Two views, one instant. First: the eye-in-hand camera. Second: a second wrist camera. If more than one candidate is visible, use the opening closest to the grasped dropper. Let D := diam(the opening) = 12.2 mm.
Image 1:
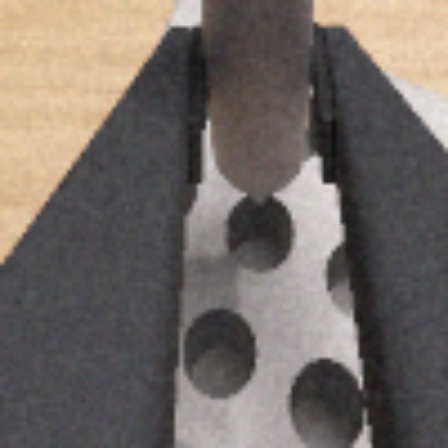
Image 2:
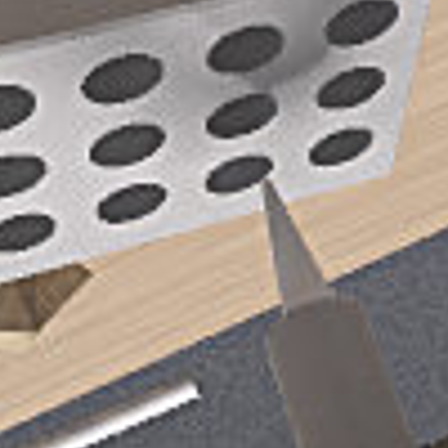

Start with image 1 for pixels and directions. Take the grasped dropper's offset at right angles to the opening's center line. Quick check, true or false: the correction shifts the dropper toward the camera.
True
